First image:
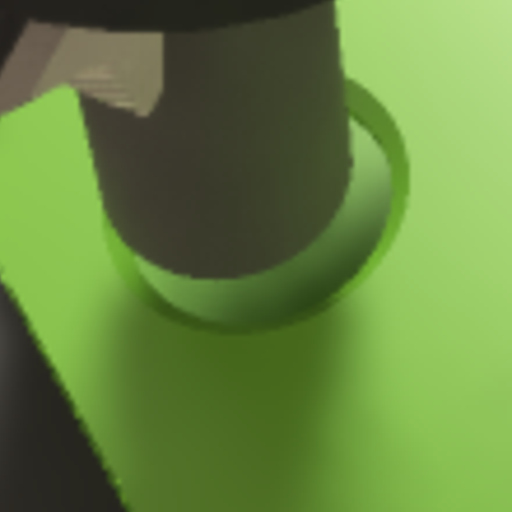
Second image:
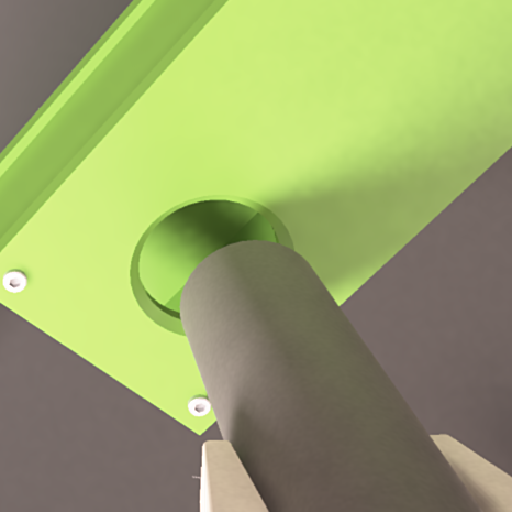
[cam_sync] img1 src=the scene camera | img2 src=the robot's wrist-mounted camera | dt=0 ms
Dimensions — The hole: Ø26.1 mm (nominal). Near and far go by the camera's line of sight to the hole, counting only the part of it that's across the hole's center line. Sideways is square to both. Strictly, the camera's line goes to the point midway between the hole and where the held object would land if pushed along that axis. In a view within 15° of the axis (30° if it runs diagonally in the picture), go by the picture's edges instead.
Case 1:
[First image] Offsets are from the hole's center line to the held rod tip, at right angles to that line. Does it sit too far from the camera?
No.

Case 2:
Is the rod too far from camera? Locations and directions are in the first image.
No

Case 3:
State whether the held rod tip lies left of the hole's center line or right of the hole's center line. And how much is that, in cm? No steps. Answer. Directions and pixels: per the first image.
0.17 cm left

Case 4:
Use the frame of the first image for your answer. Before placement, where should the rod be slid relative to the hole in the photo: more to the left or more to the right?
It should be slid more to the right.

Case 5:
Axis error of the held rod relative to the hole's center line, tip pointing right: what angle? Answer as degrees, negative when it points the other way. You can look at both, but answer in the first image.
-5

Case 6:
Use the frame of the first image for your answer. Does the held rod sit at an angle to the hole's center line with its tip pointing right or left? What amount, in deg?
5 degrees left

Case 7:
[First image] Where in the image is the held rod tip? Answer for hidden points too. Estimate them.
(226, 166)

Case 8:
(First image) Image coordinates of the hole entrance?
(256, 193)

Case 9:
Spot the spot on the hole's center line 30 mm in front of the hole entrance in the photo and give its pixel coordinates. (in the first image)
(202, 48)

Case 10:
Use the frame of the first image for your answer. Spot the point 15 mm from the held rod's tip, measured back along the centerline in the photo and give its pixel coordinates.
(213, 92)

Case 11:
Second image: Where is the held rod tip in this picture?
(250, 305)

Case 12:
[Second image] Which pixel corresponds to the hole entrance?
(212, 268)

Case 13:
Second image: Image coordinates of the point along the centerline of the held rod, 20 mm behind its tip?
(284, 370)

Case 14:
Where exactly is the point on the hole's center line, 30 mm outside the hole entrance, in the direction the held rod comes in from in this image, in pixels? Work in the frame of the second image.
(259, 373)

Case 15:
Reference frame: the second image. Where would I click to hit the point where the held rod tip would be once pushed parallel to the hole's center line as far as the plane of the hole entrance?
(231, 264)

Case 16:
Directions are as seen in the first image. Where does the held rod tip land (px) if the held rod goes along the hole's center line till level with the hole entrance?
(249, 225)

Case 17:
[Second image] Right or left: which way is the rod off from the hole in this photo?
It's off to the right.

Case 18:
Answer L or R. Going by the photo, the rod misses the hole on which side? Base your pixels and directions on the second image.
R
